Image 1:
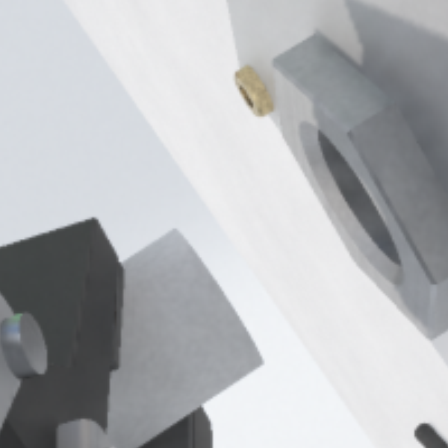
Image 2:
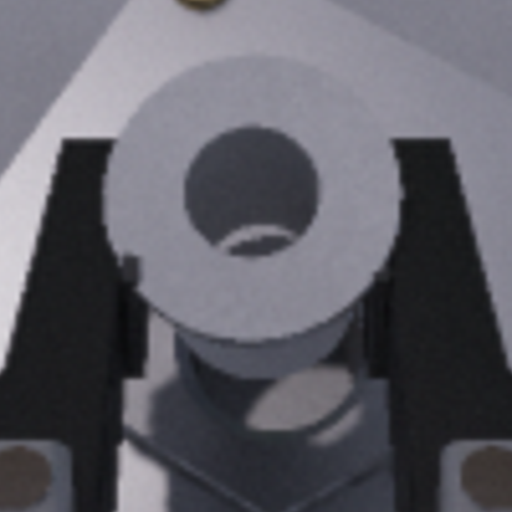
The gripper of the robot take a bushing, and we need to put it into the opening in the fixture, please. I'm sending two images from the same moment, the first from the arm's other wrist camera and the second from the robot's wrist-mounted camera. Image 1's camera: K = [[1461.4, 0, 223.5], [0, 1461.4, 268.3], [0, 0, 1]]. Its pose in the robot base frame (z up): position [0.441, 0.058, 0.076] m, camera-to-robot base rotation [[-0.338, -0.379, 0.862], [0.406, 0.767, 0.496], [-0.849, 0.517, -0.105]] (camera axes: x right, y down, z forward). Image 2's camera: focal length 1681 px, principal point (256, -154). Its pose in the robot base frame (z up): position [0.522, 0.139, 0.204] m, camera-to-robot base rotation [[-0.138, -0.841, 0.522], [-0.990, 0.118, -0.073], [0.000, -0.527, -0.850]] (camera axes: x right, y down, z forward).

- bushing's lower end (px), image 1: (218, 296)
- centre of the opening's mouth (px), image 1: (350, 204)
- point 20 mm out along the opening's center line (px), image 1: (180, 307)
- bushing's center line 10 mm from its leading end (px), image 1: (134, 351)
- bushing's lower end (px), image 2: (262, 282)
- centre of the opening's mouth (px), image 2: (276, 336)
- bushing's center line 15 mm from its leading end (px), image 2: (255, 224)
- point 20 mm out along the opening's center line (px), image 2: (278, 268)
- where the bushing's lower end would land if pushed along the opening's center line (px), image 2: (261, 335)
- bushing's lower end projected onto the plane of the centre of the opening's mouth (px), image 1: (354, 213)
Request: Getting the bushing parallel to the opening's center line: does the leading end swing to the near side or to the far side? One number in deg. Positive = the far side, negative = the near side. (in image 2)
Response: 0
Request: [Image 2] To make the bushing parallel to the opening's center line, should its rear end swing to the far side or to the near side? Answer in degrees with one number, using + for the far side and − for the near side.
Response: 0
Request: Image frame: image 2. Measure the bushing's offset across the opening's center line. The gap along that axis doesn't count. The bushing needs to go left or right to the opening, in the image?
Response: Right
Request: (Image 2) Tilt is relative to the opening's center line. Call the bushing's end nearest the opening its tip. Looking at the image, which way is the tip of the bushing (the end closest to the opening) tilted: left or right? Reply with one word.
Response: right
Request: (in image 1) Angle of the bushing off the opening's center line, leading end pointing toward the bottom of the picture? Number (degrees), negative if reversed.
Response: -2
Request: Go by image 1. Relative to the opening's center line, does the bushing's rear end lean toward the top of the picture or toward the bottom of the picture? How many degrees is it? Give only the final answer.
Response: 2° down
